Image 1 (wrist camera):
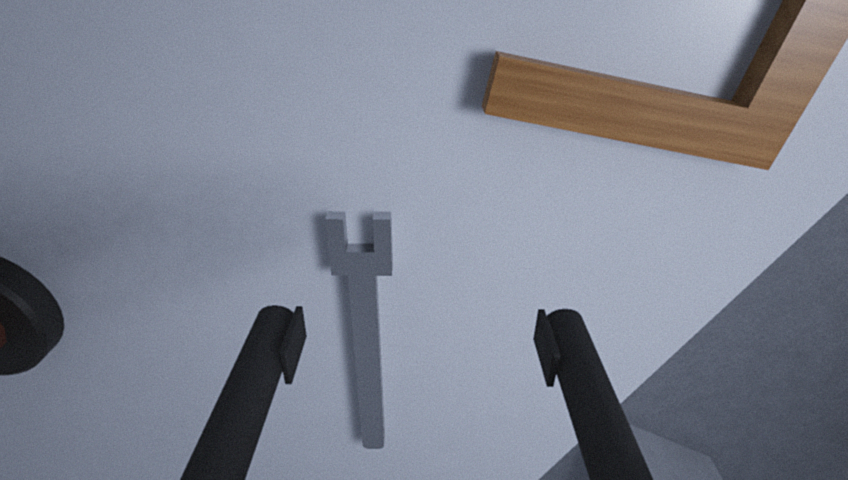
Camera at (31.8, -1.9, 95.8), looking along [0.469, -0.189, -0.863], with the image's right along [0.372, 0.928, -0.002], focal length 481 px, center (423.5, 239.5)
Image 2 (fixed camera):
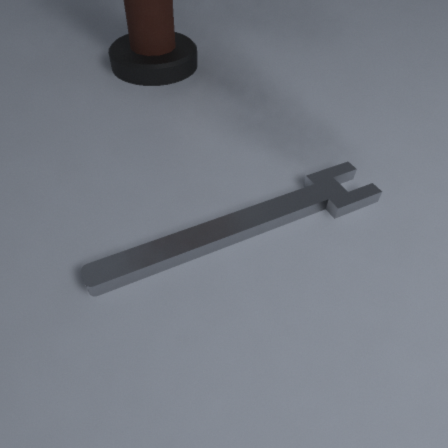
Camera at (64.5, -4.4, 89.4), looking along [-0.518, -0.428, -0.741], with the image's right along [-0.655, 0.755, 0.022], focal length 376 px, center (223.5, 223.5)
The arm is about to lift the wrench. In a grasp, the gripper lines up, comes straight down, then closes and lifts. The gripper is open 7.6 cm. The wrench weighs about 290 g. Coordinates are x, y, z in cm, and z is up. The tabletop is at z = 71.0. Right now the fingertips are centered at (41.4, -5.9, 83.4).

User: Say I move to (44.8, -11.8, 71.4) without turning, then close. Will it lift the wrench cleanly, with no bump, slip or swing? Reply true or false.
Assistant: true

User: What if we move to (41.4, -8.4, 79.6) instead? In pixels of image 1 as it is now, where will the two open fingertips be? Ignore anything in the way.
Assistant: (270, 278) and (456, 280)

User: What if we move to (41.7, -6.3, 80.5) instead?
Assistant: (315, 281) and (511, 283)

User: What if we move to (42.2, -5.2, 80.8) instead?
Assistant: (345, 286) and (544, 289)

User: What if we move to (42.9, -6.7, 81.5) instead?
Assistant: (316, 324) and (514, 326)
